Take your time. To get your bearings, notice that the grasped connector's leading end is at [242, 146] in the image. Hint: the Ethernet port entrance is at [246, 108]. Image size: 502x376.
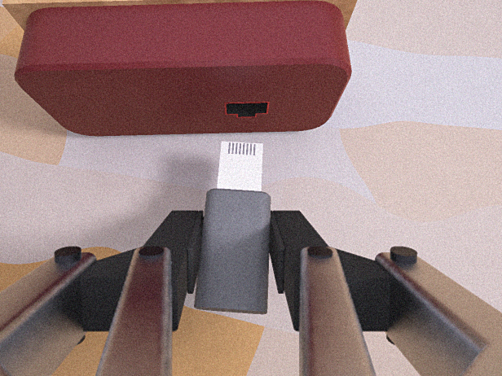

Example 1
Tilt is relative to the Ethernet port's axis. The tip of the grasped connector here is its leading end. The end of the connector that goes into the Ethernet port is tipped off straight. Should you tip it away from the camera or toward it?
toward

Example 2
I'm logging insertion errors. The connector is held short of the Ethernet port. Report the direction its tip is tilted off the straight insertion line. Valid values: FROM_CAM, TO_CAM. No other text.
FROM_CAM

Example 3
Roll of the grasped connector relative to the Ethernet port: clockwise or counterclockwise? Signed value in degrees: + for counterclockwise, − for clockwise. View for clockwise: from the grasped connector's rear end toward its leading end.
-1

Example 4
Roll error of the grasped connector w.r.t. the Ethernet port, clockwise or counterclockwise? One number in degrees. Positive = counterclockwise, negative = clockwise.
-1

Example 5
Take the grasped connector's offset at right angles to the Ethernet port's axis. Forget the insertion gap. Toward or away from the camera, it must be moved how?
Toward the camera

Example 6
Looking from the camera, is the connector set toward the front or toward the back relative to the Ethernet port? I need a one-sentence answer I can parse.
It is set toward the back.

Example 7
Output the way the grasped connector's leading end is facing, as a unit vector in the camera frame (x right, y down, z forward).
[0.07, -0.88, 0.46]

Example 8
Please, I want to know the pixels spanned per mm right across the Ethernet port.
3.4

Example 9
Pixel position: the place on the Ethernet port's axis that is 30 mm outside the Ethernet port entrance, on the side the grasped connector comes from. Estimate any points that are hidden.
[250, 210]

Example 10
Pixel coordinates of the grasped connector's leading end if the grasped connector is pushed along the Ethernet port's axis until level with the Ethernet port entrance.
[241, 111]
